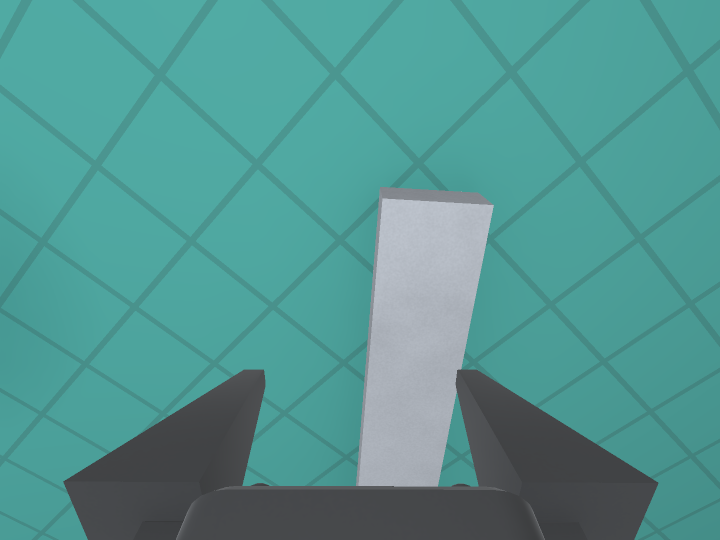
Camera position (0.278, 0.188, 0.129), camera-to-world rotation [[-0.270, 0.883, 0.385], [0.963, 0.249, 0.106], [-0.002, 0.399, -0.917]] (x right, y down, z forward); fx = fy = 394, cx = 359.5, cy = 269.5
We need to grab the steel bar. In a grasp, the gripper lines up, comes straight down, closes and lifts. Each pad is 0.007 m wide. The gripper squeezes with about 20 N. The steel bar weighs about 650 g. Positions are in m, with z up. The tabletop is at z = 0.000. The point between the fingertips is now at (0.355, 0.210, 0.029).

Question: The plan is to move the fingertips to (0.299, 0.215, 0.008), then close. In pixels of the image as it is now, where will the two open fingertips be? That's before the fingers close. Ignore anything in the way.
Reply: (328, 193) and (522, 193)

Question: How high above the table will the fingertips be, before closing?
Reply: 0.008 m

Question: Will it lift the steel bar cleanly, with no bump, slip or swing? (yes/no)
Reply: no
